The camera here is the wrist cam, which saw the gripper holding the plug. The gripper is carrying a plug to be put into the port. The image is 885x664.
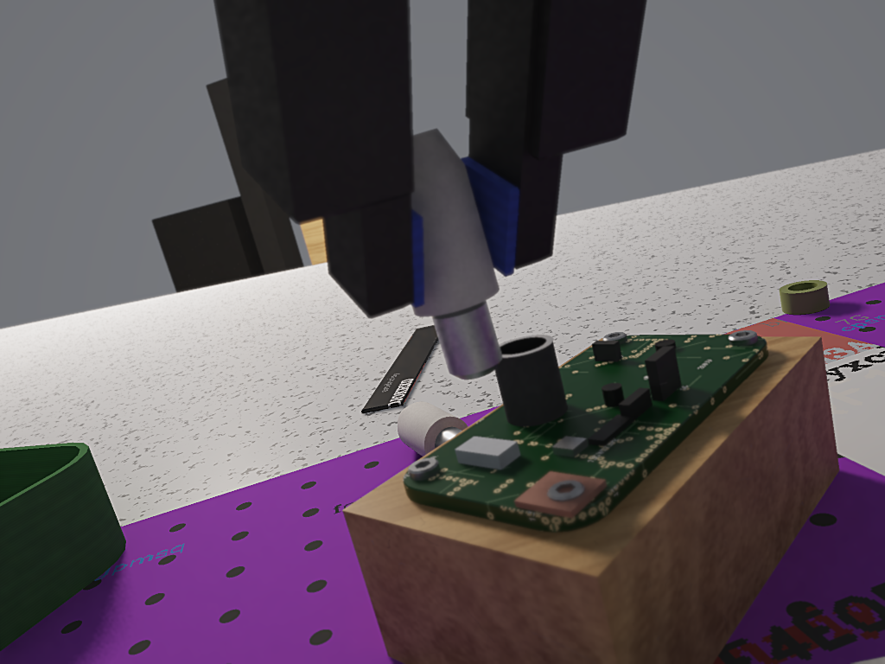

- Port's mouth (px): (521, 346)
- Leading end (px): (477, 371)
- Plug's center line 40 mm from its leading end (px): (414, 158)
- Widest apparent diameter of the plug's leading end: 39 px
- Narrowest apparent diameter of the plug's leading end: 12 px
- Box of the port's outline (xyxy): [496, 337, 546, 355]
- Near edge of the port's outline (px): (523, 352)
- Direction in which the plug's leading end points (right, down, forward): [0.28, 0.93, 0.25]
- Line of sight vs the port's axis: 74 degrees
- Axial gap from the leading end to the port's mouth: 1.5 mm
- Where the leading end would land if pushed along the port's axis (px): (479, 379)
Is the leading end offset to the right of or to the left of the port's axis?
Left
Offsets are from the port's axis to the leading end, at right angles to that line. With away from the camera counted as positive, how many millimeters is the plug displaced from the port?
-15.0 mm
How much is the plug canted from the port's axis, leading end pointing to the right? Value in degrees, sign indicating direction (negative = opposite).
2
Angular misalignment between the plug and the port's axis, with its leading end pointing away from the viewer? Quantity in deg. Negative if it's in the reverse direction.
1
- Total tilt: 2 degrees
